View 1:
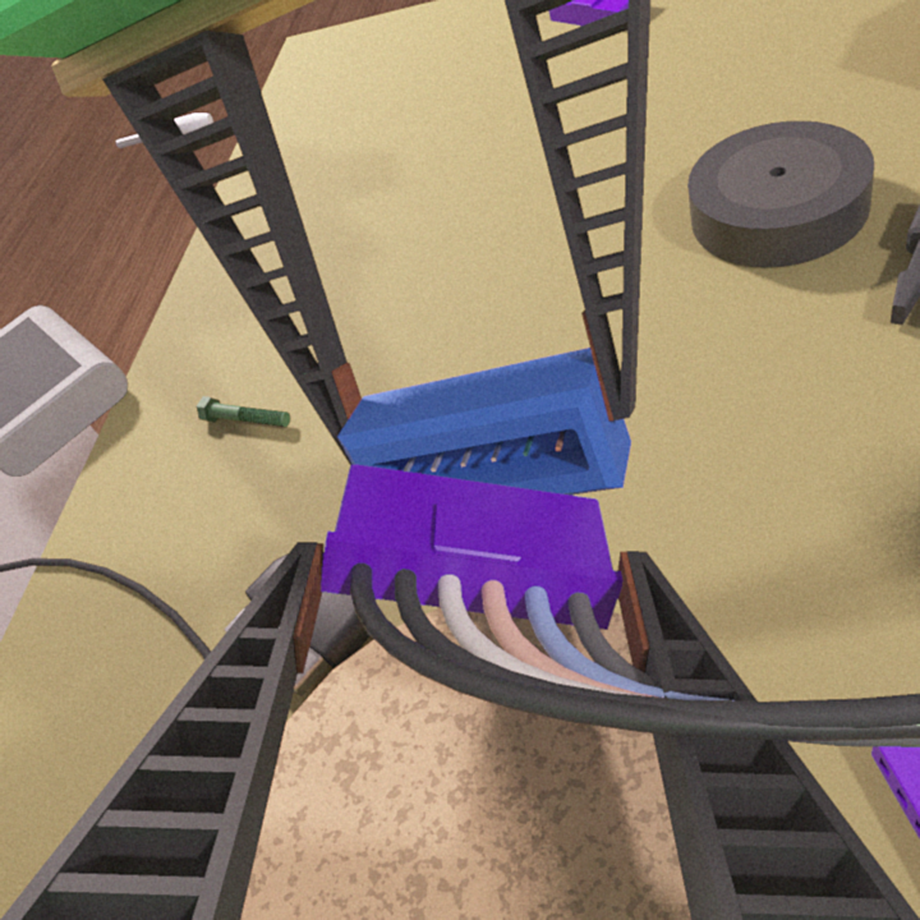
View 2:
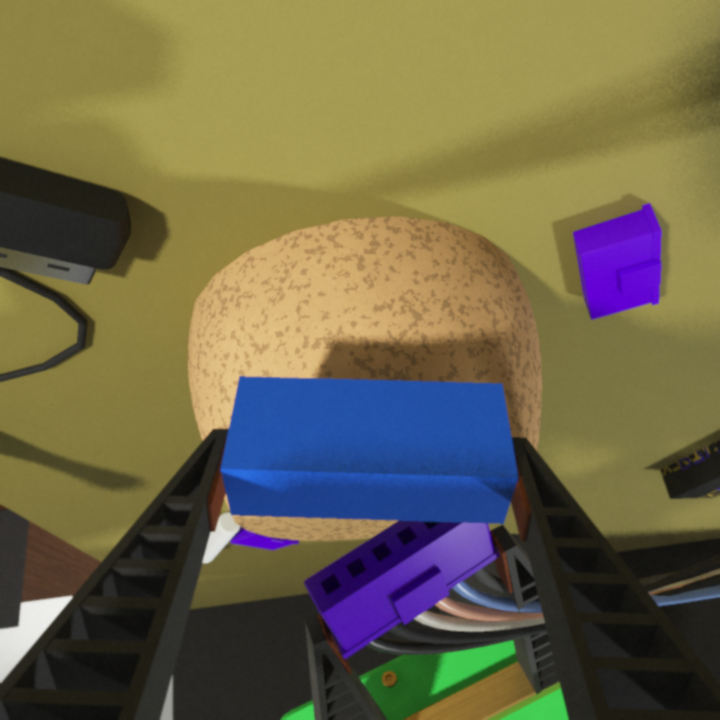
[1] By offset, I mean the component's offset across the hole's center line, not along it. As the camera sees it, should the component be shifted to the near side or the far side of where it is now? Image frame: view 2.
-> the far side
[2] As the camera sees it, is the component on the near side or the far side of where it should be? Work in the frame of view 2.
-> the near side
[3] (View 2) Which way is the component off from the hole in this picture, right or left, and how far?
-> Right, 6 mm
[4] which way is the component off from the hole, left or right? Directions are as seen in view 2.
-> right
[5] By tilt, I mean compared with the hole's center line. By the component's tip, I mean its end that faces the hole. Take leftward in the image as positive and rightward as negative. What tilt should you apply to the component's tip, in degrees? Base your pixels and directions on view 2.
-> -15°
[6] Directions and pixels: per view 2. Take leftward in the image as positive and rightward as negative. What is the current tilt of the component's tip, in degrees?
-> 15°
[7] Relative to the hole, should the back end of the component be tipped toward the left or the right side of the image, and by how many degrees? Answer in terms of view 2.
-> Toward the left side, 15 degrees
